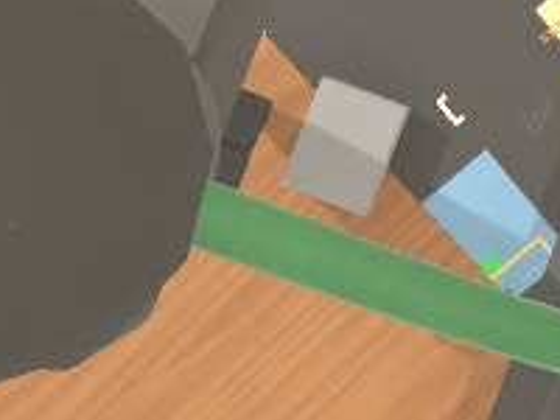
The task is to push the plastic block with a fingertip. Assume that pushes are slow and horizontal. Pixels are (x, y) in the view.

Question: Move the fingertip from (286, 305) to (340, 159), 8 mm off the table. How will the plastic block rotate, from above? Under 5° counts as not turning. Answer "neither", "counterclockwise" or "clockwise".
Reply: neither

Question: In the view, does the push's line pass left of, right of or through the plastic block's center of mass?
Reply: Through it

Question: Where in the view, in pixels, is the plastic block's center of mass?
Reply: (346, 145)

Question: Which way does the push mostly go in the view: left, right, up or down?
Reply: up
